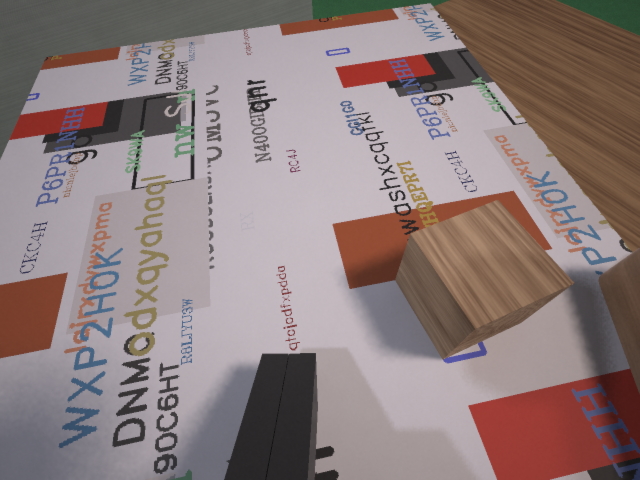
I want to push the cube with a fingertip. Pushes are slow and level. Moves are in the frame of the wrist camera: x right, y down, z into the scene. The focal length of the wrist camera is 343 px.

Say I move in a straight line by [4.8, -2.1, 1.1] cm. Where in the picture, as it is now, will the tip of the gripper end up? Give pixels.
[437, 303]

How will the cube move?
It slides along with almost no turn.
